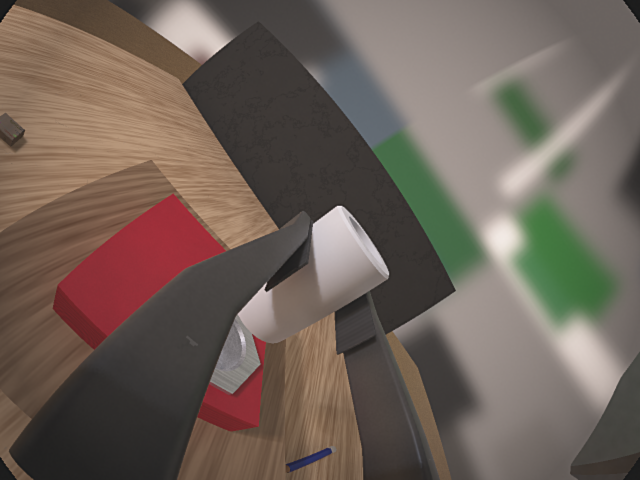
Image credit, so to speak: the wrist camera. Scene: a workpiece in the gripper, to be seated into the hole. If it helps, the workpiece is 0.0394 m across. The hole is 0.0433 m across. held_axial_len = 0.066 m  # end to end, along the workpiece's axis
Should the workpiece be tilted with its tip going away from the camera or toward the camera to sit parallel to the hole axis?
toward

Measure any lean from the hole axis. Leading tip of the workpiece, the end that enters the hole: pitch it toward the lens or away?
Toward the lens

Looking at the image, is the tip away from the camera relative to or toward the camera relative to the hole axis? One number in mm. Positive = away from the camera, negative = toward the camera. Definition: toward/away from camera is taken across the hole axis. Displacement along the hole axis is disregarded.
0.4

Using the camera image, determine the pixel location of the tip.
(262, 309)

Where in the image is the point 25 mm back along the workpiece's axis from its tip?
(297, 286)

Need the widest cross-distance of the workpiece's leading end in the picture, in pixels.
73 px

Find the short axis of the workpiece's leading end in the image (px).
42 px

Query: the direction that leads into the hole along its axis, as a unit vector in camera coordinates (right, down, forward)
[-0.81, 0.55, 0.20]

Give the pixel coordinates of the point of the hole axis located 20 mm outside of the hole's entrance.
(239, 322)

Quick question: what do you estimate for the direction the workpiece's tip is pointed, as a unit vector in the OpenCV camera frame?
[-0.78, 0.57, 0.26]

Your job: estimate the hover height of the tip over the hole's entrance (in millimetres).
38.2 mm

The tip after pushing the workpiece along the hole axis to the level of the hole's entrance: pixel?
(218, 335)

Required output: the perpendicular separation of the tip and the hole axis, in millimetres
0.6 mm
